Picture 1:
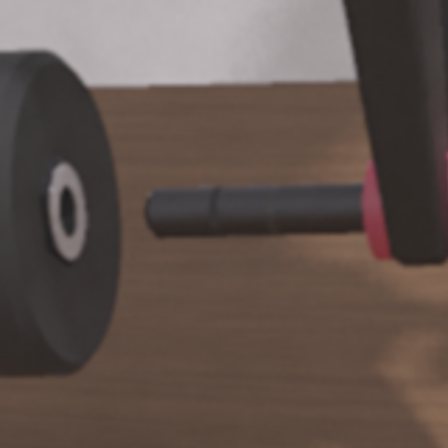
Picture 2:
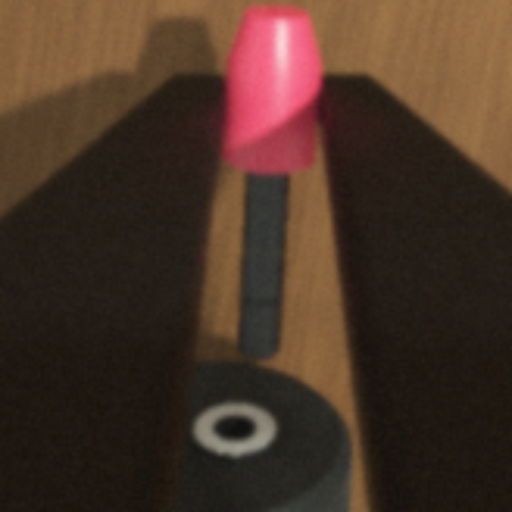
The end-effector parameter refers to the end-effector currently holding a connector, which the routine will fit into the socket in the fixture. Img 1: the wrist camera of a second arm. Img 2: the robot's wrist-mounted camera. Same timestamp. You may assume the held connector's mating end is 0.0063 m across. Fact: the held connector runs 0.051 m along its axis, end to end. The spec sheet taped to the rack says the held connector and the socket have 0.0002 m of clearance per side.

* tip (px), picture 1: [150, 213]
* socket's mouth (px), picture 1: [67, 211]
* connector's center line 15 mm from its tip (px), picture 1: [263, 210]
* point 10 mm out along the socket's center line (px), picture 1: [141, 208]
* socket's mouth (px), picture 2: [235, 428]
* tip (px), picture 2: [258, 352]
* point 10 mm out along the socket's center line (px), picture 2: [235, 367]
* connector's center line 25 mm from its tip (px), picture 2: [267, 190]
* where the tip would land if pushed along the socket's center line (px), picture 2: [257, 428]
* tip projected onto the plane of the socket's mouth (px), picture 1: [58, 217]
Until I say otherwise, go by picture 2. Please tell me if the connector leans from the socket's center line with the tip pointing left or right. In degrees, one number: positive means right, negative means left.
-2
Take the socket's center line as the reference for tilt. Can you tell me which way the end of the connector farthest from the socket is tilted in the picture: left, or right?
Right
